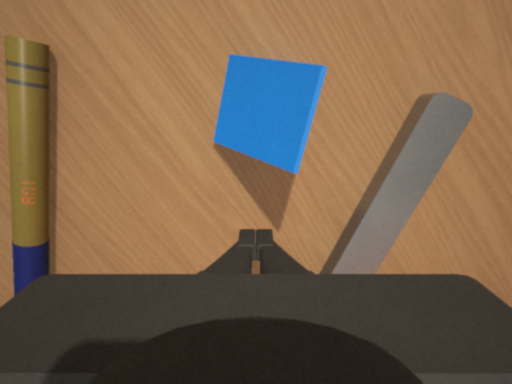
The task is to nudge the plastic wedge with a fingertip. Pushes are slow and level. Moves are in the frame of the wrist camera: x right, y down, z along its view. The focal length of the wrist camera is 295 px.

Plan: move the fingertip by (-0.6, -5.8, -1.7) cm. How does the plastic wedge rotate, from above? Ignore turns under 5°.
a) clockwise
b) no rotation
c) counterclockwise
a
